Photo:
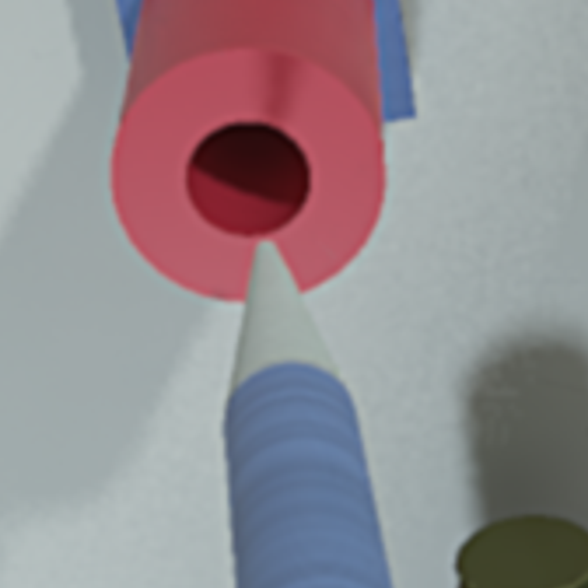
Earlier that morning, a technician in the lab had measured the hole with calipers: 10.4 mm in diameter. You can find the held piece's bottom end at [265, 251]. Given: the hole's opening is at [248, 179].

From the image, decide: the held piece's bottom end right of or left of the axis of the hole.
right
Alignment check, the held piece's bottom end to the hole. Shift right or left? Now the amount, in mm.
left, 2 mm
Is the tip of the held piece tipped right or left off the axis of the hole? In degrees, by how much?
left, 4°
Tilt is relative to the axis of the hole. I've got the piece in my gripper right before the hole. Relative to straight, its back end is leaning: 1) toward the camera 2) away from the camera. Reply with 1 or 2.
1
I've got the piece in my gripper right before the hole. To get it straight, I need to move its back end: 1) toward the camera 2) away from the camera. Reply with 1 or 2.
2
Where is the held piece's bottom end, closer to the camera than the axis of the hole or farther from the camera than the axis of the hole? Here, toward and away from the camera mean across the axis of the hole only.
farther
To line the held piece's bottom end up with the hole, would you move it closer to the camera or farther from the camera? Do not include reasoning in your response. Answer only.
closer
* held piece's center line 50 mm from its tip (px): [307, 542]
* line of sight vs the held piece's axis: 20°
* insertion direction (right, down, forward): [-0.02, -0.39, 0.92]
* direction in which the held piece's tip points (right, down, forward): [-0.08, -0.31, 0.95]
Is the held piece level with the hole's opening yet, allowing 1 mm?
no
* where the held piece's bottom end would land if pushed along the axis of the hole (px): [267, 208]
